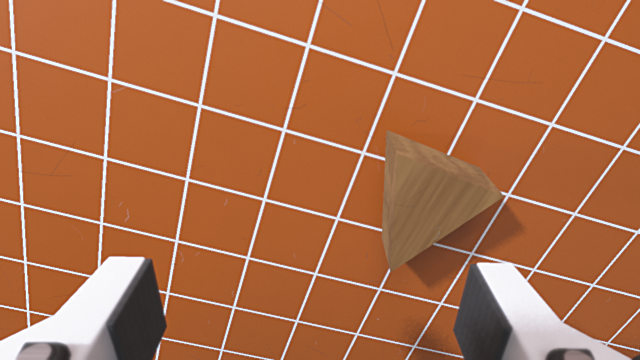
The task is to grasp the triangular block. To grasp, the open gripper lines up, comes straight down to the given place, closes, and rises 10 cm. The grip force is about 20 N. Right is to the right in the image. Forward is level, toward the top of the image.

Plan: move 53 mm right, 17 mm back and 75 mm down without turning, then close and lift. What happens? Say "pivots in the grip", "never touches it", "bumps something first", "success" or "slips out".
success
